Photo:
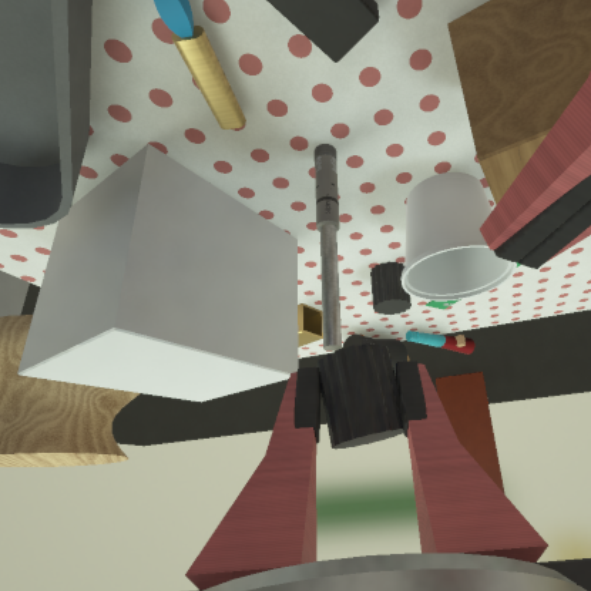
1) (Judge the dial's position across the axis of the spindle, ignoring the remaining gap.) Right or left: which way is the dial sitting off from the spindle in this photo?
right
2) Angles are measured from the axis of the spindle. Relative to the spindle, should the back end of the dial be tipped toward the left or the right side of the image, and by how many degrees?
Toward the left side, 9 degrees
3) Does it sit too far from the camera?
No.
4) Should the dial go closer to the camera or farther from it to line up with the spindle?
Farther
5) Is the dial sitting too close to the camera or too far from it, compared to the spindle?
Too close
